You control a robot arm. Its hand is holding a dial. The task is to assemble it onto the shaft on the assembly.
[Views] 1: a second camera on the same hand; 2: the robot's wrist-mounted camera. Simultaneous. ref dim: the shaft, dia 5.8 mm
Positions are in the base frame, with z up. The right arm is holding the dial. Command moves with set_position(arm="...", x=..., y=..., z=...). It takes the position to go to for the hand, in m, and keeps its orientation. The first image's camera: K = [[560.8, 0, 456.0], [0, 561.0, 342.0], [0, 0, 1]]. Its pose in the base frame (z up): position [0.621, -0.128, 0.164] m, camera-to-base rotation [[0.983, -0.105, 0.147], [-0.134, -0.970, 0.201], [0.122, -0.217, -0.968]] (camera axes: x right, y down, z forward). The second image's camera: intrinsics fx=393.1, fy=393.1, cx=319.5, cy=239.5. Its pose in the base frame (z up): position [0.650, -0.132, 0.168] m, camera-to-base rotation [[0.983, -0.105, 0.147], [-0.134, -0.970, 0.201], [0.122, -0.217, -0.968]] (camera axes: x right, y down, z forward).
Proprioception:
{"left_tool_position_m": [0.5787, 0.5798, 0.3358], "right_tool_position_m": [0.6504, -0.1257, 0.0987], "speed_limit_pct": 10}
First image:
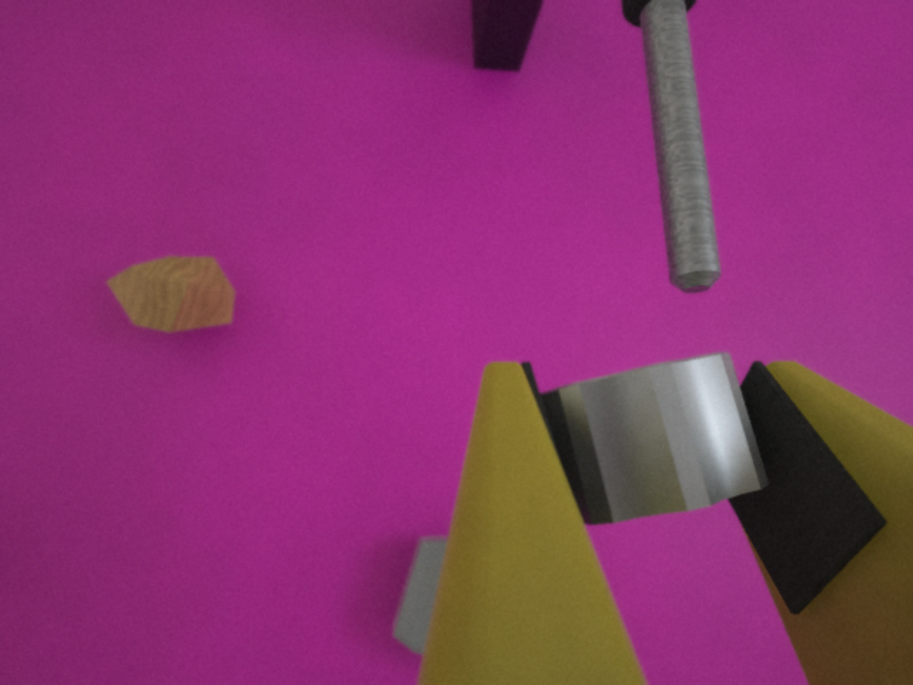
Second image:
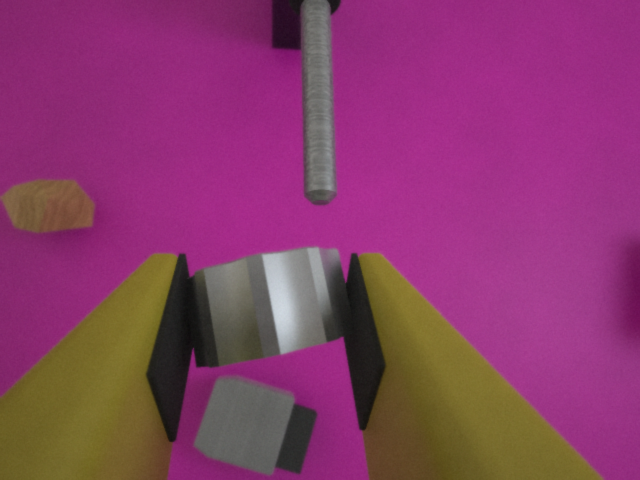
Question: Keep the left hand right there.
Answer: set_position(arm="left", x=0.5787, y=0.5798, z=0.3358)

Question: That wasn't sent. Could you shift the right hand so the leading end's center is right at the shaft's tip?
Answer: set_position(arm="right", x=0.6614, y=-0.1164, z=0.1019)
